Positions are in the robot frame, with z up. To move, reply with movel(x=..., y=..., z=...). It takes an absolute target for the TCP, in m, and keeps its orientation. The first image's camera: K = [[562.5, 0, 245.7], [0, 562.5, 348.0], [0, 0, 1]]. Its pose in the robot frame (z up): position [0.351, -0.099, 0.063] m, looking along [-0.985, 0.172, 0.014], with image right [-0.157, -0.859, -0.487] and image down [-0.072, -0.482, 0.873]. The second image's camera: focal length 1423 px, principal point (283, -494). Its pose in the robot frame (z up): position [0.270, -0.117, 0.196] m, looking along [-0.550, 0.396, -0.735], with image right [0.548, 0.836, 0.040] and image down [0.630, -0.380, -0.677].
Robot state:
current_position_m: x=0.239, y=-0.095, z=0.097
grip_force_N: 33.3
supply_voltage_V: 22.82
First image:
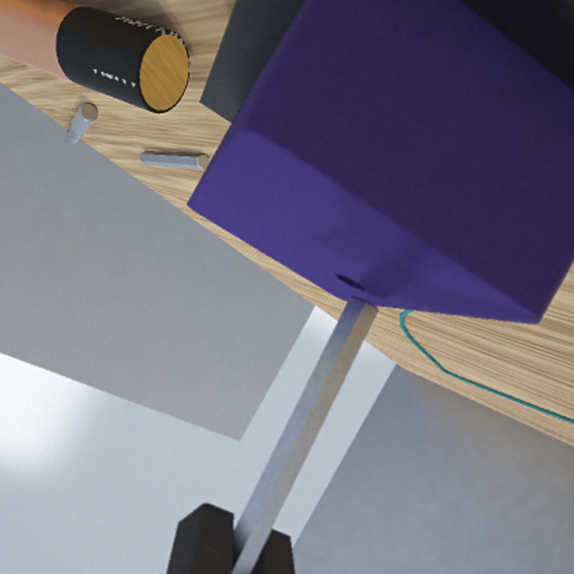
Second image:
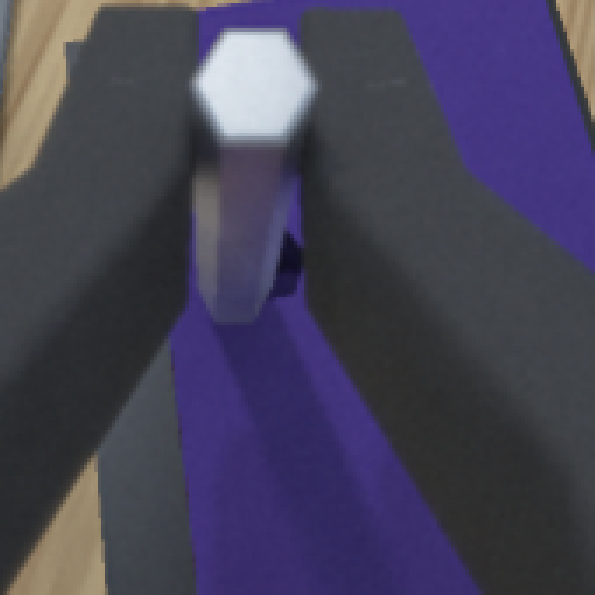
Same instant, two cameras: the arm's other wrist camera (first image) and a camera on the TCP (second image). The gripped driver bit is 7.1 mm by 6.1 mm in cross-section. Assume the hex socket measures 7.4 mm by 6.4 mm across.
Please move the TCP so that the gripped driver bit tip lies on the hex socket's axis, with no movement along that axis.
movel(x=0.239, y=-0.091, z=0.097)
